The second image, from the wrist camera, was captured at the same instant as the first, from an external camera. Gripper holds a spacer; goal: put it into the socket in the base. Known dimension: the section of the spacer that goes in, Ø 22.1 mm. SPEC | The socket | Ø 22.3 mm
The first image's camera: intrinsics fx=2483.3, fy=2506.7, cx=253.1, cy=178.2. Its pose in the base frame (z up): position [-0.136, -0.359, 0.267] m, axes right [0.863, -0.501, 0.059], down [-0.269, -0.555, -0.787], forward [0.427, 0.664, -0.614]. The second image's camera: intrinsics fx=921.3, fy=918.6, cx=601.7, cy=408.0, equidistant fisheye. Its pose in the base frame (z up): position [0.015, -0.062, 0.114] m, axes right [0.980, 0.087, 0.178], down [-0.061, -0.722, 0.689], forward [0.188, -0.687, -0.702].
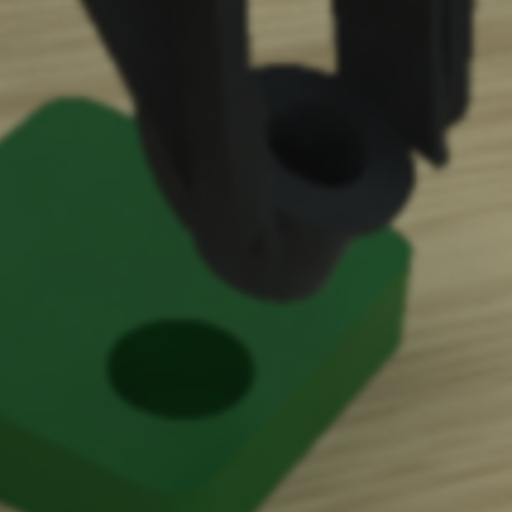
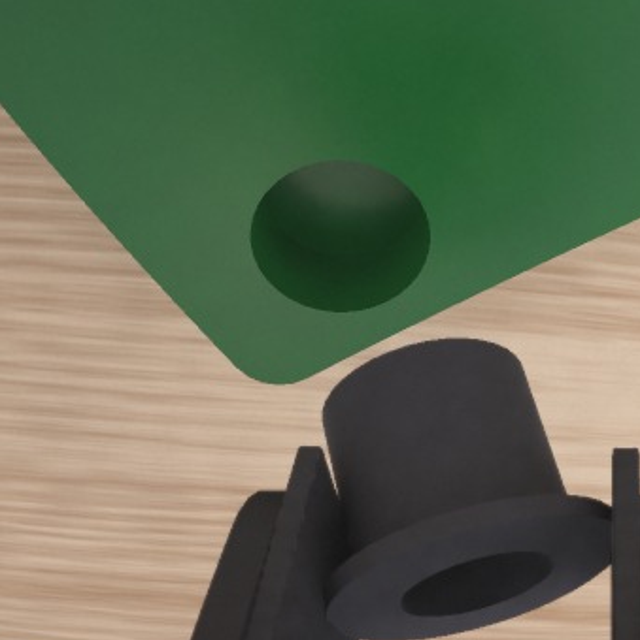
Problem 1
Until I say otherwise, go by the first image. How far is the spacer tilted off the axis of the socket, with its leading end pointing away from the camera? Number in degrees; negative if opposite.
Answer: 8.3
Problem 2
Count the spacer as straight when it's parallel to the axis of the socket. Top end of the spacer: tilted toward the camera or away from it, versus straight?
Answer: Toward
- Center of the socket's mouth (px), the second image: (340, 240)
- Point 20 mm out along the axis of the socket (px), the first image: (186, 264)
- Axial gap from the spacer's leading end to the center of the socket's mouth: 2.43 cm
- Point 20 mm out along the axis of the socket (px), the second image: (332, 344)
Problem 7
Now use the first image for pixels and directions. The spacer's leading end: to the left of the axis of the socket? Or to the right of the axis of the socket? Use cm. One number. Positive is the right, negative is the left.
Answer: 1.06
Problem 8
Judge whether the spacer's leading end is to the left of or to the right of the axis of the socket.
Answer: Right
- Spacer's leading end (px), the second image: (424, 400)
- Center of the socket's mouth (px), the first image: (180, 368)
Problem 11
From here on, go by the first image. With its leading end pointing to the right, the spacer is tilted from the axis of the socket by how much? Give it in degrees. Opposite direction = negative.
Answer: -17.5
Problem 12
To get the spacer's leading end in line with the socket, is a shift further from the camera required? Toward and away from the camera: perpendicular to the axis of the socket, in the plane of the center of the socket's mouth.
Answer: No
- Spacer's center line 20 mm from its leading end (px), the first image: (313, 150)
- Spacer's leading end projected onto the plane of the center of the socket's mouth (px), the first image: (251, 368)
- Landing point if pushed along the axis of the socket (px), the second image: (417, 268)
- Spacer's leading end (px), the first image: (261, 241)
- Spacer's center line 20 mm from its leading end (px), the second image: (474, 573)
